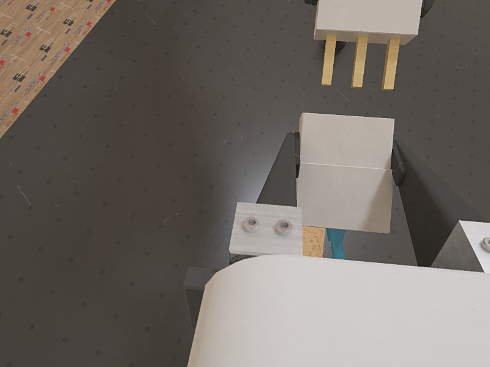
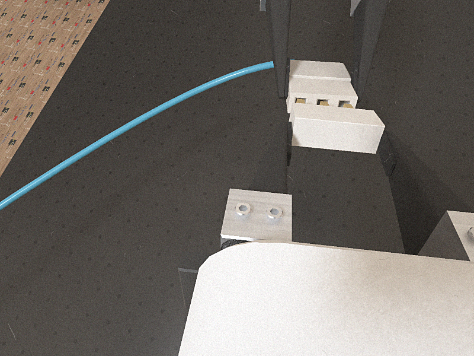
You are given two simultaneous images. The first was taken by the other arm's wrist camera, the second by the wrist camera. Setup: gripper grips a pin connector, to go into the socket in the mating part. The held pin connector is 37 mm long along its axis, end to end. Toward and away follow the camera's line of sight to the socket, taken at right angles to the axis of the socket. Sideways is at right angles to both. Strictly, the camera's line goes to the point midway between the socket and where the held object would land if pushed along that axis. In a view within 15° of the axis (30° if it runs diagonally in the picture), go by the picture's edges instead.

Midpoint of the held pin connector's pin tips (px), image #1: [356, 87]
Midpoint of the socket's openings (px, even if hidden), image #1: [345, 118]
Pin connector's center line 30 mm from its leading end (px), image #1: [365, 8]
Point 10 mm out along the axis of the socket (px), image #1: [347, 94]
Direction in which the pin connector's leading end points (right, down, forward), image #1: [-0.09, 0.99, 0.12]
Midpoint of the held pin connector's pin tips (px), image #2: [323, 104]
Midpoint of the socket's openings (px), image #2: [322, 105]
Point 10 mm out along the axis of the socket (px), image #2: [324, 113]
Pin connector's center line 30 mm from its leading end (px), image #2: [333, 129]
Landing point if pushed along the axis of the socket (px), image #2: [320, 94]
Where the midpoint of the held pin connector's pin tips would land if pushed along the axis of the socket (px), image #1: [353, 116]
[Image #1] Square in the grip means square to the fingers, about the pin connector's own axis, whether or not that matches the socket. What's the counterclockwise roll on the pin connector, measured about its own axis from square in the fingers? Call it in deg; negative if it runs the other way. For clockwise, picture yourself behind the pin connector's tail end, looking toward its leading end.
-2
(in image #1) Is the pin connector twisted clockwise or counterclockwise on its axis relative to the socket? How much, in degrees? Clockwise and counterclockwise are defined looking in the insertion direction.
Clockwise, 2°
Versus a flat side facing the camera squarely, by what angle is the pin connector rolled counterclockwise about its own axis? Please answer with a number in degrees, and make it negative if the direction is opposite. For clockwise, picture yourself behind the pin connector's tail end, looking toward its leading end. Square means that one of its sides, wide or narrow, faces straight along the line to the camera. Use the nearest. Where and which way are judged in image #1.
10
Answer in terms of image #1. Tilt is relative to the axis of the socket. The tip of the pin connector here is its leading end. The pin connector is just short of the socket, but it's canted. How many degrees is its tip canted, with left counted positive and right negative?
+2°
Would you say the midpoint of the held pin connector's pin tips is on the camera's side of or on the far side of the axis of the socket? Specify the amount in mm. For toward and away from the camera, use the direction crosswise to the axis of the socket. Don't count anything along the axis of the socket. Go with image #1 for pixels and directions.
Camera's side, 5.3 mm
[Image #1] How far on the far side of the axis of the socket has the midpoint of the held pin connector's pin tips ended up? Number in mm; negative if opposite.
-5.3
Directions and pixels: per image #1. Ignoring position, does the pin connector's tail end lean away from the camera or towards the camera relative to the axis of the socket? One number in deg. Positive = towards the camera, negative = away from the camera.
6
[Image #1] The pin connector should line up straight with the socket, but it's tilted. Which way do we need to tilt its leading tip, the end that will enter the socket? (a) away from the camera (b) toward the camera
b
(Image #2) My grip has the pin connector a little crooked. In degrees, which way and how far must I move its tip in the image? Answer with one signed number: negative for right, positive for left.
-2°
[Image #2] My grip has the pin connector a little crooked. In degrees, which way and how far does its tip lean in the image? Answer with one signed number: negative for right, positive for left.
2°
